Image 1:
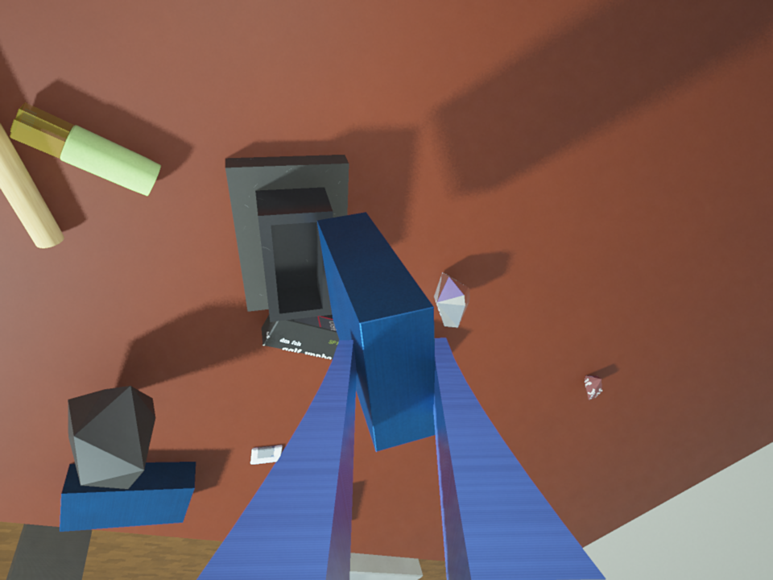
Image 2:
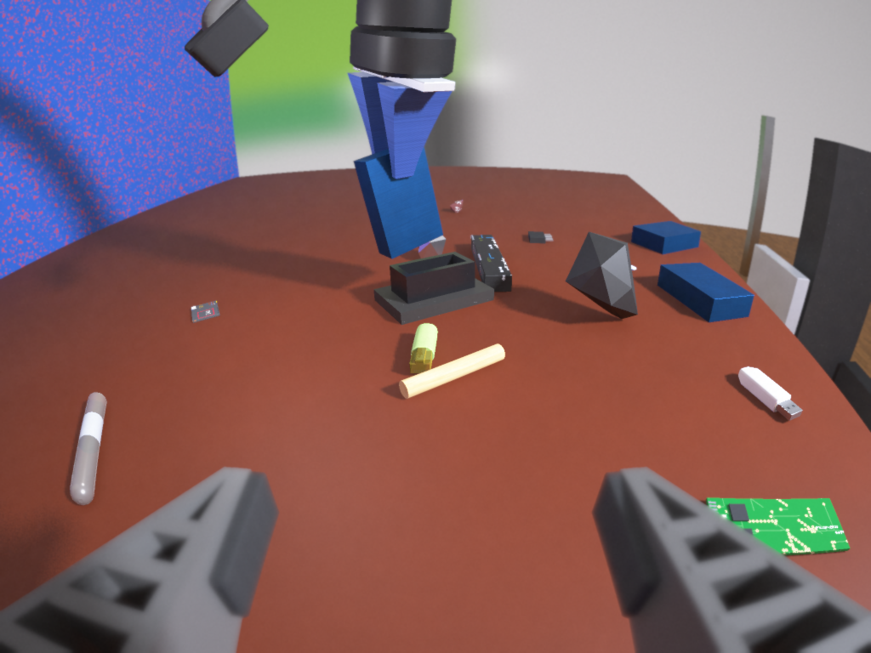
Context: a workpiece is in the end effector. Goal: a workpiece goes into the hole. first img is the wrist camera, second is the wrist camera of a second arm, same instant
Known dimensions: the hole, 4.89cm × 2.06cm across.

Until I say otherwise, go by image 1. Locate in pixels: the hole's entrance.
(299, 270)
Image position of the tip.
(348, 269)
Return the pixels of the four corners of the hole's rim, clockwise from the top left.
(270, 225), (321, 221), (322, 308), (279, 313)
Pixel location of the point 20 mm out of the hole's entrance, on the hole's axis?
(305, 300)
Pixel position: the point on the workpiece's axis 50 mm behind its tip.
(379, 335)
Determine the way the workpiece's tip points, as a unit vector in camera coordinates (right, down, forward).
[-0.27, -0.47, 0.84]
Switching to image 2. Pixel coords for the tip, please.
(411, 244)
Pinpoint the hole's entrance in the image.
(432, 263)
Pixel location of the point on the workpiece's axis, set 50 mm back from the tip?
(396, 183)
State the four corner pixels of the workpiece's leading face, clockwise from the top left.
(379, 253), (429, 230), (443, 235), (391, 259)
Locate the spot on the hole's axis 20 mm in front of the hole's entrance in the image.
(431, 238)
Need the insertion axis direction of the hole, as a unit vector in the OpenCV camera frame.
[0.03, 0.89, 0.46]
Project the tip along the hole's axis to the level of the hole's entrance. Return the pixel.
(412, 258)
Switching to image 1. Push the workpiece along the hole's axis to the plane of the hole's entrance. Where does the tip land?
(343, 253)
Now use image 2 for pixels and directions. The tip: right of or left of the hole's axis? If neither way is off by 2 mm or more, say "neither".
Left
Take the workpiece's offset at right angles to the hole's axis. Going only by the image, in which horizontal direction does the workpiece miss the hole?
Leftward
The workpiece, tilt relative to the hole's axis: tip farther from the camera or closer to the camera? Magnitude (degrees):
Farther, 5°
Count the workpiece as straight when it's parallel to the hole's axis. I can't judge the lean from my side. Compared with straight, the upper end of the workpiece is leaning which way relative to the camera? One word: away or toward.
toward
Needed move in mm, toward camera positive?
14.5 mm
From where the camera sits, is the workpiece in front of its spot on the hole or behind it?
behind
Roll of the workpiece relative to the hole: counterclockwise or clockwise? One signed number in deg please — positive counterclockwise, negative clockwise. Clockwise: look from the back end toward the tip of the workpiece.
+6
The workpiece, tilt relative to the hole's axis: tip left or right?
Right
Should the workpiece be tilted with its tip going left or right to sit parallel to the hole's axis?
Left
